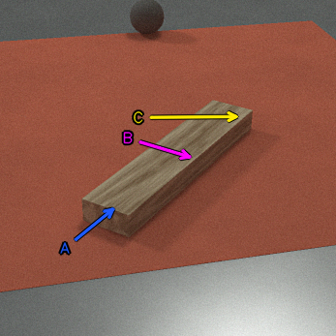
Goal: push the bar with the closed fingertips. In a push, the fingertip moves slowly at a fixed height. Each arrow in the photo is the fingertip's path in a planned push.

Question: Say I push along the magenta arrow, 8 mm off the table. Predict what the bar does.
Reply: It slides, and turns clockwise by about 20° (seen from above).
